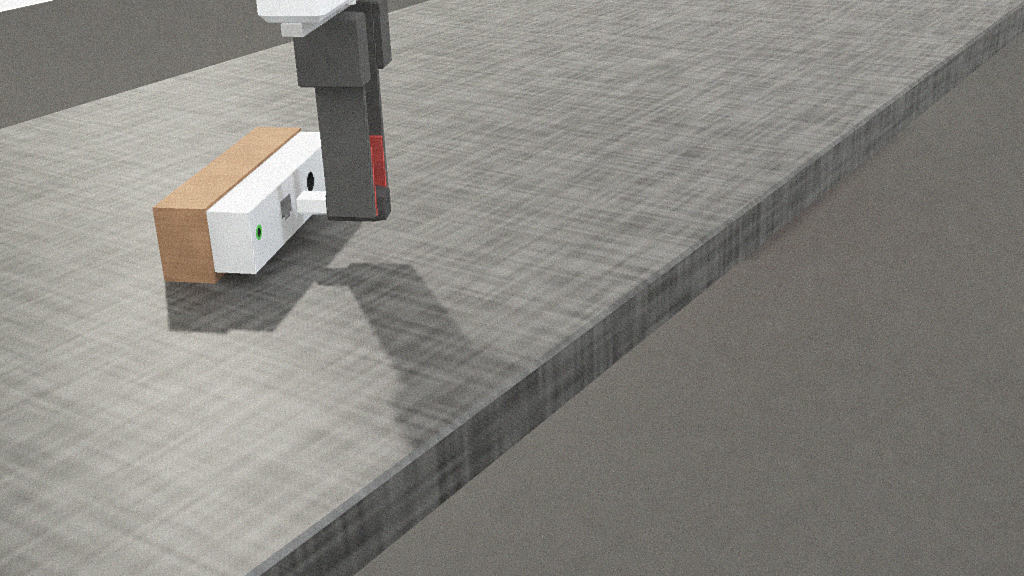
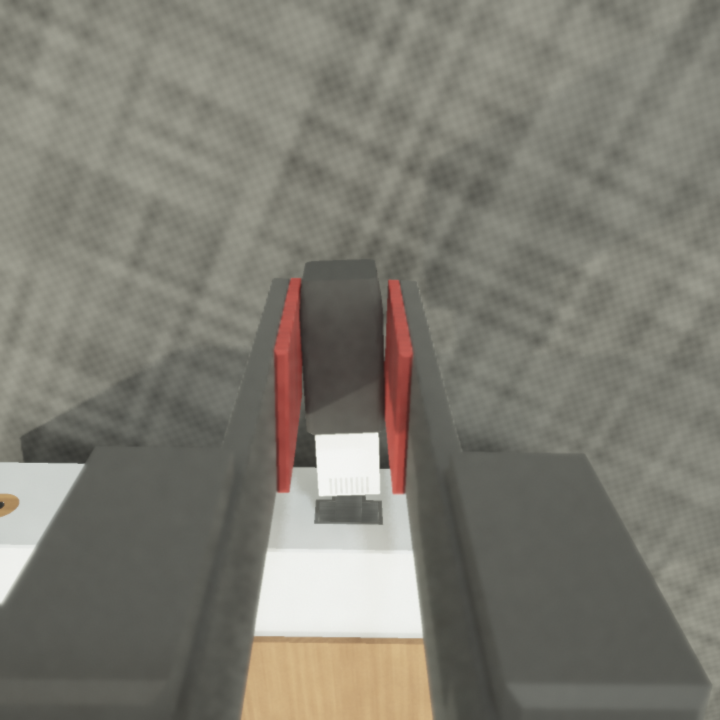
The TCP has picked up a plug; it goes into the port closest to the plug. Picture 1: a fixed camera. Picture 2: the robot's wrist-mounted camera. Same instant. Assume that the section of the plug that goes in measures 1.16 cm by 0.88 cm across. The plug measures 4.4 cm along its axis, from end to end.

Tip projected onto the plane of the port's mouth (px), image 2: (348, 518)
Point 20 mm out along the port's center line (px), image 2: (350, 424)

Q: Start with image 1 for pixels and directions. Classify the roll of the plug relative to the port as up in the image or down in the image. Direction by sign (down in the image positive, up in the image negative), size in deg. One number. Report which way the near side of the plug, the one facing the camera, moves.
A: 0.3
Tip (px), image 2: (349, 486)
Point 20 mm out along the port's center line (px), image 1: (324, 207)
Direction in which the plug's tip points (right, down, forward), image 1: [-0.99, -0.03, 0.13]
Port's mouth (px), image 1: (286, 205)

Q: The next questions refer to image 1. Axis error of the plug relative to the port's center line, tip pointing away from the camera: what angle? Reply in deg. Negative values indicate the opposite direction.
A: -3.4

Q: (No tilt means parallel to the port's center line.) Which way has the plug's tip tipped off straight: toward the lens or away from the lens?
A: Toward the lens, by 3.4°.
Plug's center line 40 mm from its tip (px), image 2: (340, 290)
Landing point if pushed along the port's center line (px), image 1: (285, 201)

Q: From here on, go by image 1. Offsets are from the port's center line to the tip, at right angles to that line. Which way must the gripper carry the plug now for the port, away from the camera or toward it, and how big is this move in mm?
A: Away from the camera, 0.9 mm.

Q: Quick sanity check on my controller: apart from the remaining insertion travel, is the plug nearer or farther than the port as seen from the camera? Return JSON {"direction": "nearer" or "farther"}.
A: {"direction": "nearer"}
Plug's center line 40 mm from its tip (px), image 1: (379, 203)
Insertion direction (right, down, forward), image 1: [-0.98, -0.04, 0.19]
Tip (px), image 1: (300, 201)
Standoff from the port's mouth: 0.76 cm

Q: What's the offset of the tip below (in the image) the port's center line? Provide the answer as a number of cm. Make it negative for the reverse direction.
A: -0.23

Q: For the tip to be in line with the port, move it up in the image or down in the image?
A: Down
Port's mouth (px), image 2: (348, 511)

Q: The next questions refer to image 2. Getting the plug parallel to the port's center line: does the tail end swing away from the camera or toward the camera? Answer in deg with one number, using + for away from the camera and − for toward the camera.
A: -0.8
